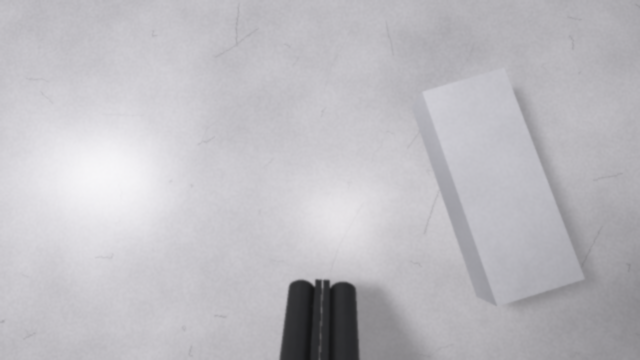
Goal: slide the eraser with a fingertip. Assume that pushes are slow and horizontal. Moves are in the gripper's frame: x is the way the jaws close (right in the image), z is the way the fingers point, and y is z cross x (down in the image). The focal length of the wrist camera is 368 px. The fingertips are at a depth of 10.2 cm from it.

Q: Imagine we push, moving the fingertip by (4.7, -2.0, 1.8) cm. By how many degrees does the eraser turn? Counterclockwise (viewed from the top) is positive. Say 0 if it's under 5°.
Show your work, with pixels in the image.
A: The push goes from (321, 301) to (489, 209).
In the image, it goes mostly right.
The center of mass is at (490, 184).
The push's line passes below the center of mass.
Pushing right, below the center of mass, turns it counterclockwise.
Answer: 26
